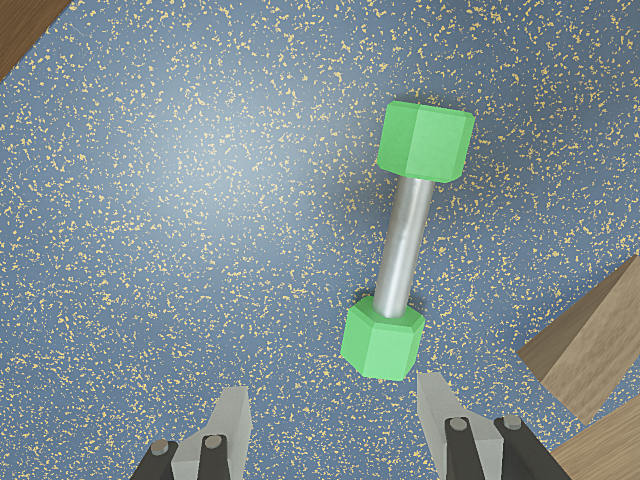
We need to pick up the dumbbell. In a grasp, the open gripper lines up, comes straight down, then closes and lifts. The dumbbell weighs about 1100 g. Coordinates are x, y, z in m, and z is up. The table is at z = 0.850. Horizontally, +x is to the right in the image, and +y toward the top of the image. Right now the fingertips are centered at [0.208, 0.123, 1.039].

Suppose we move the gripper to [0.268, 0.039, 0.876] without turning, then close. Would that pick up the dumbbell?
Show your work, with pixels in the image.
Open fingertips: [364, 357] and [442, 351]
Their height above the table: 0.026 m
Way in: a finger hits the dumbbell at [367, 365].
Answer: No

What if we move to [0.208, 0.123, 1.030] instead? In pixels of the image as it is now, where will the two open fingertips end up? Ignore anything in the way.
[252, 389] and [411, 377]
